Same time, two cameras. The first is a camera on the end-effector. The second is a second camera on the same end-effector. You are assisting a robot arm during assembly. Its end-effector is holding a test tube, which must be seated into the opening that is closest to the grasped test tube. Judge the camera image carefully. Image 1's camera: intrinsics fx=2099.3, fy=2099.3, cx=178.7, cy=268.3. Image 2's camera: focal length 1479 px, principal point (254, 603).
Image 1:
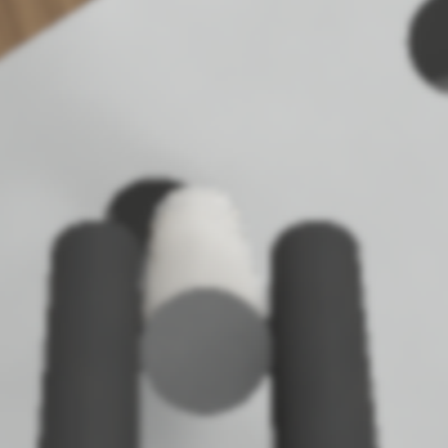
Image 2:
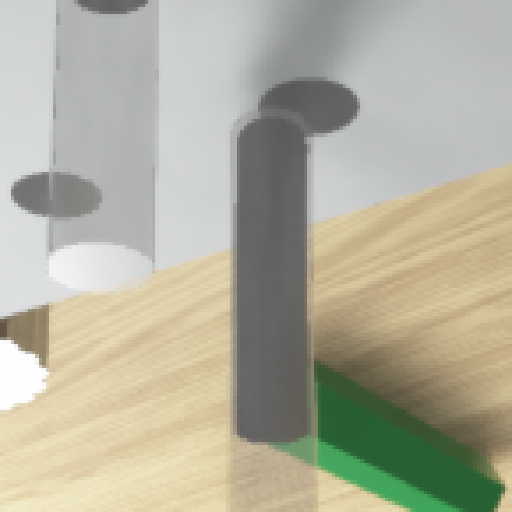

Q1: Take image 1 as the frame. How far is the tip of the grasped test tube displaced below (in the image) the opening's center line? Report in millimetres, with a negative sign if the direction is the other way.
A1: -0.4

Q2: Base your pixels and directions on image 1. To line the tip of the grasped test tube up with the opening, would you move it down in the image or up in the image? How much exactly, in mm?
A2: 0.4 mm down

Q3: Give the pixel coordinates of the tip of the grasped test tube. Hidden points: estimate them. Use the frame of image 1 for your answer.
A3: (197, 230)

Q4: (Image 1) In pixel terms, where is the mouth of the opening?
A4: (156, 231)

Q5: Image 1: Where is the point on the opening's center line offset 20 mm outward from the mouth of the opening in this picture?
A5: (153, 264)

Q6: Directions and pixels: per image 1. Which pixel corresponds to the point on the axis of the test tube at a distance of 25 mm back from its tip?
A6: (200, 272)

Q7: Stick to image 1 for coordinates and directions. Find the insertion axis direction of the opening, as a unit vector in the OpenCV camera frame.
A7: [0.00, -0.15, 0.99]

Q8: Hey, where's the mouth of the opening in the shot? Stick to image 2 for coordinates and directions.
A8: (308, 108)

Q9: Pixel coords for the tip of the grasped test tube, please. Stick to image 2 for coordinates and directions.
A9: (271, 128)

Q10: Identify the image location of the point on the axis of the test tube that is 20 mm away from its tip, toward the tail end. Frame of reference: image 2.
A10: (271, 310)

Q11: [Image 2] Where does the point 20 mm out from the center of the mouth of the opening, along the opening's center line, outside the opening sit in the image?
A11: (310, 290)

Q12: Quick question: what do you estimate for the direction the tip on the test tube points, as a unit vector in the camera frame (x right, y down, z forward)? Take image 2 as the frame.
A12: [0.00, -0.97, 0.25]

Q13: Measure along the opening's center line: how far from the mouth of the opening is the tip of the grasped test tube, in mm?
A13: 2.0 mm

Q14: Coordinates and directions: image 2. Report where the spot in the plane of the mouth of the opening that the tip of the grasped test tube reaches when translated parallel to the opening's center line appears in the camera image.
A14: (270, 110)

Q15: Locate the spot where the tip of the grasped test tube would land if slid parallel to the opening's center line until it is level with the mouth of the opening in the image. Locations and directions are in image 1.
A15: (197, 227)
